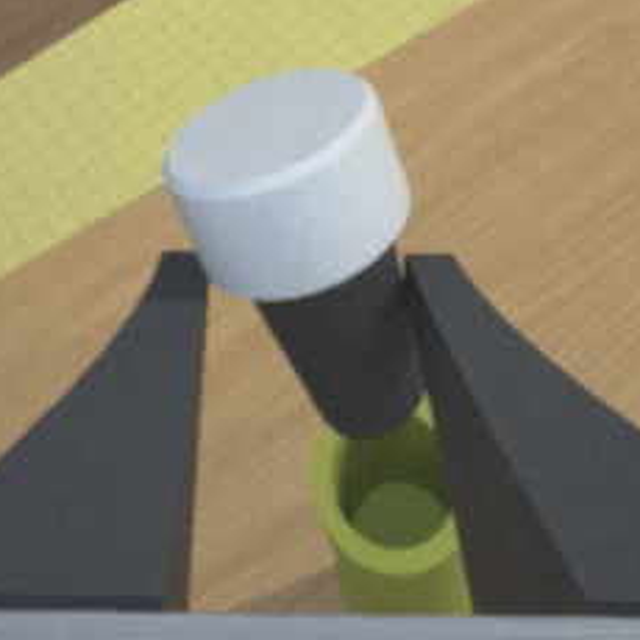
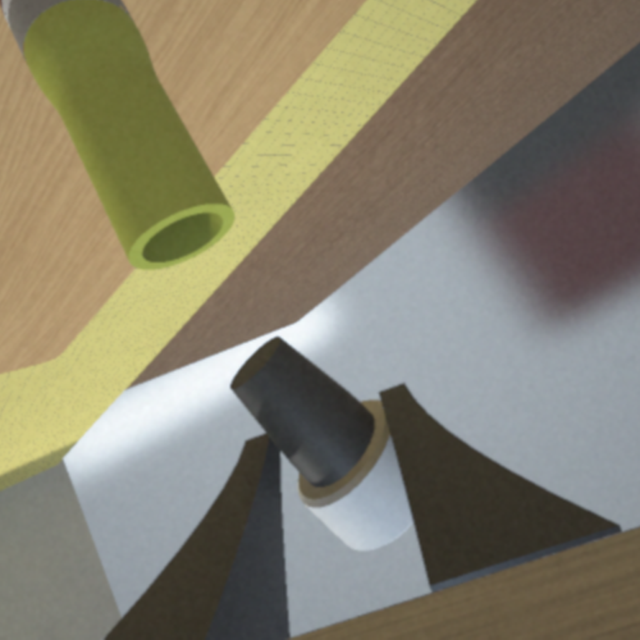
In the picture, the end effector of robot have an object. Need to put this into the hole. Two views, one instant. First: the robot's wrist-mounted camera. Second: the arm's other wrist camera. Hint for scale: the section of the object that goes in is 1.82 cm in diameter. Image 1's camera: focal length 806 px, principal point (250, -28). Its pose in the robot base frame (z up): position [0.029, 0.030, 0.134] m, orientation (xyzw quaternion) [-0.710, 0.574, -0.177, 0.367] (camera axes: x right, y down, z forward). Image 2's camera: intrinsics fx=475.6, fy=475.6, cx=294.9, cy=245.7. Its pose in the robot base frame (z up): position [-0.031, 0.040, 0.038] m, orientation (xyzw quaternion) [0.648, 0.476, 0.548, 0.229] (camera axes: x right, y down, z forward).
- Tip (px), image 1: (371, 390)
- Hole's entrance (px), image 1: (392, 475)
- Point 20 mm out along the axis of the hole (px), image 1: (384, 428)
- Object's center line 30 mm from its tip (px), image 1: (292, 192)
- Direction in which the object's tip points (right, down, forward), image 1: [0.34, 0.90, 0.26]
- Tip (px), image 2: (255, 361)
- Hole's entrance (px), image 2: (184, 238)
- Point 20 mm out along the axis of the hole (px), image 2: (226, 319)
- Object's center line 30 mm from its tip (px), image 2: (356, 462)
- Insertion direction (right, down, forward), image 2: [-0.49, -0.82, 0.29]
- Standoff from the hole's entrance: 30.1 mm
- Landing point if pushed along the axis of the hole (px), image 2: (190, 237)
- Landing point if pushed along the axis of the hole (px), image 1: (385, 466)
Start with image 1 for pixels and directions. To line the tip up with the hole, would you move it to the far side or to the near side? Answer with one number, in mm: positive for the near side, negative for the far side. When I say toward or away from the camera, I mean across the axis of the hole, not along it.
+1.3
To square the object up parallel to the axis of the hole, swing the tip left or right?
Left
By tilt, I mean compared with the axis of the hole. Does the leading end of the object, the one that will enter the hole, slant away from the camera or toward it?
toward
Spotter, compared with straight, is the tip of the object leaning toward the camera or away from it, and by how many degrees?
Toward the camera, 26°
